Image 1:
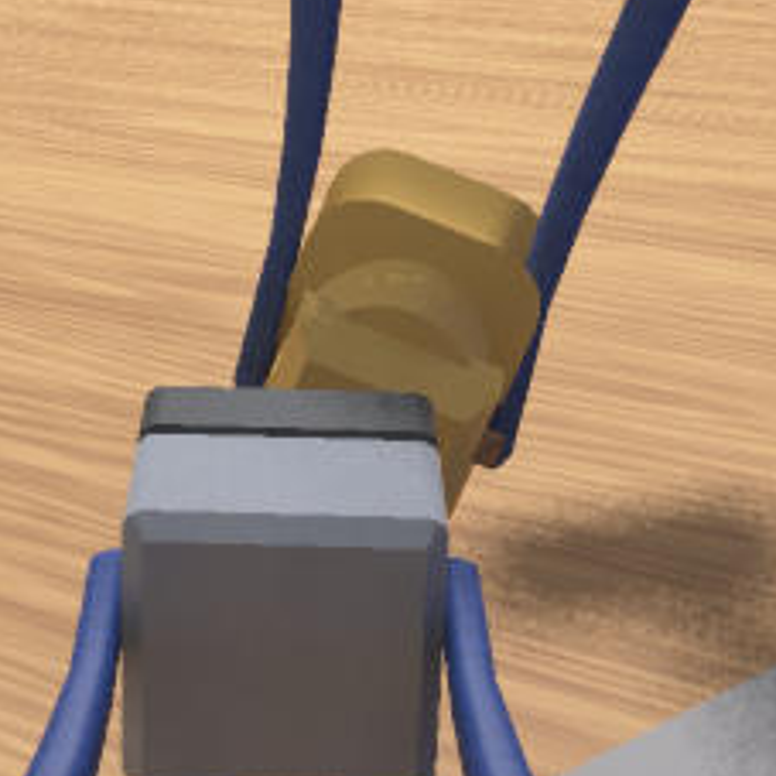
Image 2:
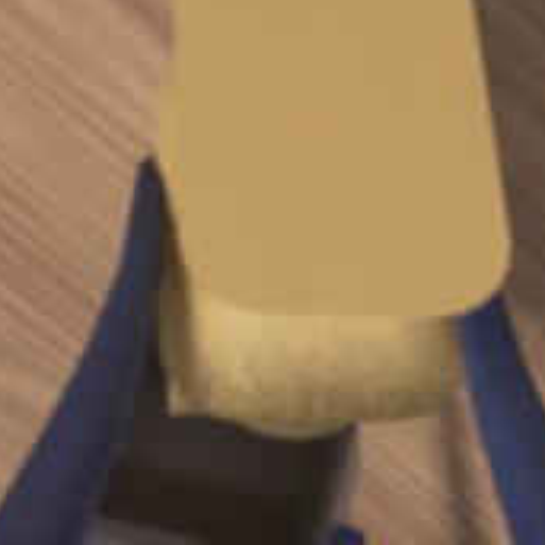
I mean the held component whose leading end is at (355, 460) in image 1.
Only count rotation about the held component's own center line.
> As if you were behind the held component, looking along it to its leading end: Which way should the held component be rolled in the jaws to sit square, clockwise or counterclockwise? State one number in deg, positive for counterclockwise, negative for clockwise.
-5
